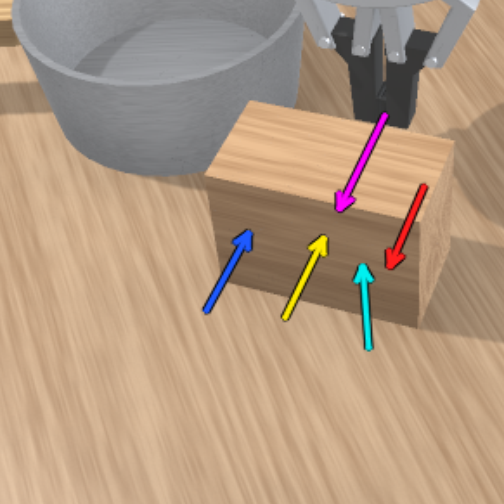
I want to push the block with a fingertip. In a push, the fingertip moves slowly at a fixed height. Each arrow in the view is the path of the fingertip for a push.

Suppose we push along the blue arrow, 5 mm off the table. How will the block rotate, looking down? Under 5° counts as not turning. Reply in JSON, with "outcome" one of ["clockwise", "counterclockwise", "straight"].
{"outcome": "clockwise"}
